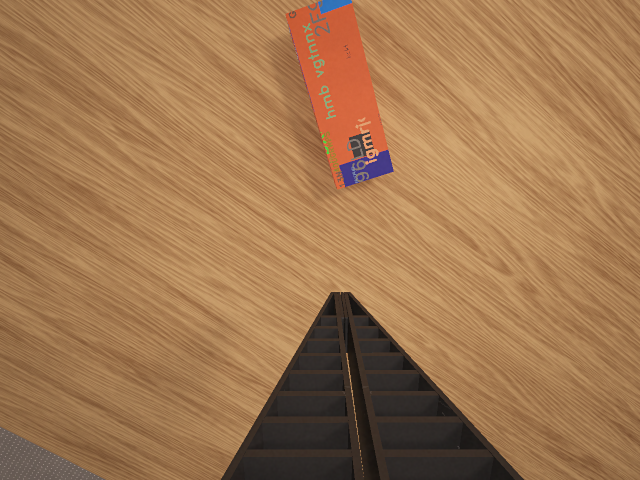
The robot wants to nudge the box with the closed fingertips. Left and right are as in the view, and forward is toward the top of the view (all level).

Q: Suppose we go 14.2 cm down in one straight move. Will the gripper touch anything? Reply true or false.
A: false
